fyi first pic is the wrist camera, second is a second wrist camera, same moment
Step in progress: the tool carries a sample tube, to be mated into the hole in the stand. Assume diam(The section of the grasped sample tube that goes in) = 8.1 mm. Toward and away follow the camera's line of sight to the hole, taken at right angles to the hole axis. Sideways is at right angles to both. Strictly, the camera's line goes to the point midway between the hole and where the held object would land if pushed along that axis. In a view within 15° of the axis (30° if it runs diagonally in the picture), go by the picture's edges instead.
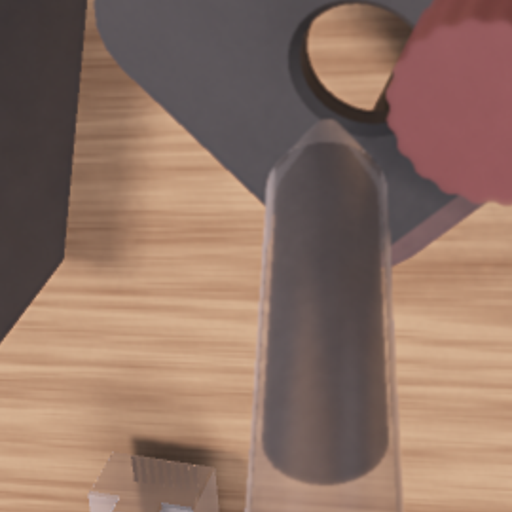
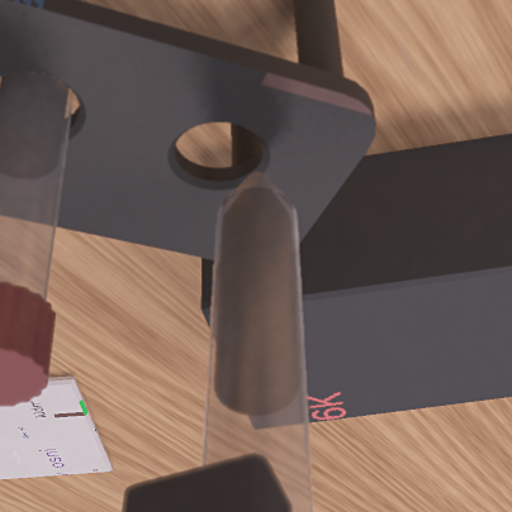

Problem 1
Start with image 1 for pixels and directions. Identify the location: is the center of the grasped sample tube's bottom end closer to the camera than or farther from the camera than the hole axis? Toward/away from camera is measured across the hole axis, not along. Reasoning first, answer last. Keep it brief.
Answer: Image 1: tip at x=327, y=130, hole at x=361, y=69
Image 2: tip at x=257, y=179, hole at x=219, y=157
Let g be the gap along the axis, d the offset away from image 1's camera, and s the offset to the right in image 1
s ≈ 0.0 mm
In image 1 it looks 5.0 mm out along the axis: 0.52 g + 0.86 d = 5.0
In image 2 it looks 2.4 mm out along the axis: 0.75 g + 0.03 d - 0.66 s = 2.4
Solving: g = 3.0 mm, d = 4.0 mm
So: farther
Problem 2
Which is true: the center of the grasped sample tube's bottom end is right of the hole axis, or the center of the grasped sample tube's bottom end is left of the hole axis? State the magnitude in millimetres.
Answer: 0.0 mm
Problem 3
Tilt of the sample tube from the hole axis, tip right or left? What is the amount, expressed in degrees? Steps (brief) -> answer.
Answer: Tip at x=327, y=130
30 mm back along its center line: x=325, y=440
If it were straight, that would be at x=177, y=399
The difference has a component of 149.4 px right
At about 18.39 px/mm, that's 149.4 / 18.39 = 8.1 mm
Its back end leans asin(8.1 / 30) = 16° that way, so its tip points left
So: left, 16°
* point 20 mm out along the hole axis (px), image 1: x=278, y=218
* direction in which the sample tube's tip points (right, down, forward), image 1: [-0.03, -0.52, 0.85]
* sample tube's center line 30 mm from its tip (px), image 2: x=256, y=385
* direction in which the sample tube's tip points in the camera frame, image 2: [-0.03, -0.52, 0.85]
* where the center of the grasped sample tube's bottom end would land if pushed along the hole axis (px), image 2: x=256, y=158
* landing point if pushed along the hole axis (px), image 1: x=338, y=111
